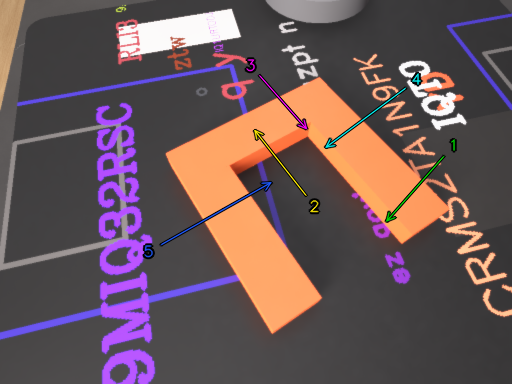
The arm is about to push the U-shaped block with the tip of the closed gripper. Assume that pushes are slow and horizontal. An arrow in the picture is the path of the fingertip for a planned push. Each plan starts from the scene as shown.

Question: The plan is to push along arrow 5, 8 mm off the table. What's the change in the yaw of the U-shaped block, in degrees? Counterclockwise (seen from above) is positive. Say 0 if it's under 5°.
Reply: 0

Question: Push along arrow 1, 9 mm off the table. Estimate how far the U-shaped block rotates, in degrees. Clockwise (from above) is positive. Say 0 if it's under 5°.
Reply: 18

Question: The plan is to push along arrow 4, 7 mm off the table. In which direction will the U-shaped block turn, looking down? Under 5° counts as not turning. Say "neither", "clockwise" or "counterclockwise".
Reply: neither
